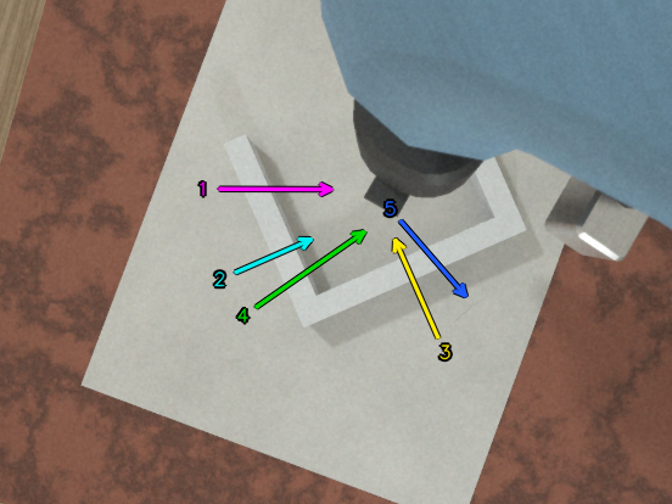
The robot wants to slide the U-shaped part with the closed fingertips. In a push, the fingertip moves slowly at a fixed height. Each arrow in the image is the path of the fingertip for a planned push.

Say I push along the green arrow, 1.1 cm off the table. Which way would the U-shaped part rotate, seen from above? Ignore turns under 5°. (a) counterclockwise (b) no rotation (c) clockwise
b

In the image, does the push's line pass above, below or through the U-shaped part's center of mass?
Through it

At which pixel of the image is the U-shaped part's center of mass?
(385, 214)

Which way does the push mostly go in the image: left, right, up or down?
right
